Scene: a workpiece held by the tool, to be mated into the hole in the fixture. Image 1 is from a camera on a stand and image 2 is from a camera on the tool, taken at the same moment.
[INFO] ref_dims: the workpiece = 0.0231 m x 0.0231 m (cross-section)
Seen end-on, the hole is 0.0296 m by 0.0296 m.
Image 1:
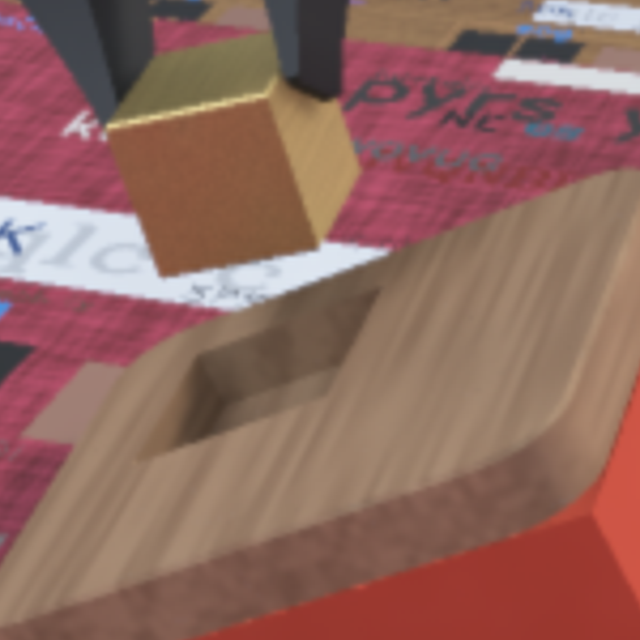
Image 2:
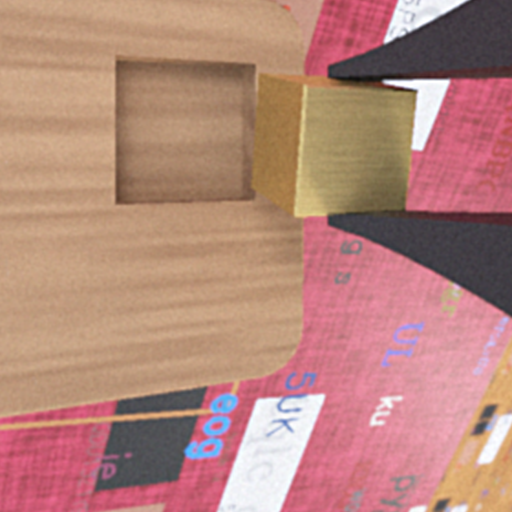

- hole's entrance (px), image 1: (258, 374)
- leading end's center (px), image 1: (262, 226)
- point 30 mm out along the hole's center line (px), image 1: (146, 177)
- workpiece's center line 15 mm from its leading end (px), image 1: (226, 125)
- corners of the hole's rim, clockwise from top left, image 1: (196, 354), (383, 285), (326, 396), (131, 465)
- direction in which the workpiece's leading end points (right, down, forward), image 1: [0.29, 0.80, 0.52]
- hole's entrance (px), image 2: (188, 131)
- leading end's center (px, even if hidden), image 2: (306, 131)
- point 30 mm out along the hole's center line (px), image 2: (237, 127)
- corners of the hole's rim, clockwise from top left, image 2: (115, 54), (255, 63), (255, 200), (115, 204)
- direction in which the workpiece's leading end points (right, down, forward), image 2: [-0.43, -0.20, 0.88]
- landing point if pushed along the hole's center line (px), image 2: (284, 132)
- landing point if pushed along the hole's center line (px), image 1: (301, 296)
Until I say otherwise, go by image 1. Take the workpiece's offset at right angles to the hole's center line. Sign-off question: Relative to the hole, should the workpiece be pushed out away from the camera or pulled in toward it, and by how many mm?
In toward the camera, 19 mm
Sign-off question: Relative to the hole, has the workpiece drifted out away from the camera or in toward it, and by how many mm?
Out away from the camera, 19 mm
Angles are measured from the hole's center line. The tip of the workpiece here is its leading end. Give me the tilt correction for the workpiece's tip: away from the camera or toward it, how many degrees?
Toward the camera, 5°
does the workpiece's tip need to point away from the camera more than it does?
no
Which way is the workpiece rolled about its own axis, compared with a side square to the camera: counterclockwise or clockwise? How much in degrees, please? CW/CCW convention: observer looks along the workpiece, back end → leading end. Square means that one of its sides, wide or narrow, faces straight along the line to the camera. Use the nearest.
23° clockwise
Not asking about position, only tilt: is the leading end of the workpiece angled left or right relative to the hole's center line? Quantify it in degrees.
9° left
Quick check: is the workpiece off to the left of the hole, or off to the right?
It's off to the right.
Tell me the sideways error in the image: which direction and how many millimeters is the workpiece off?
Right, 10 mm
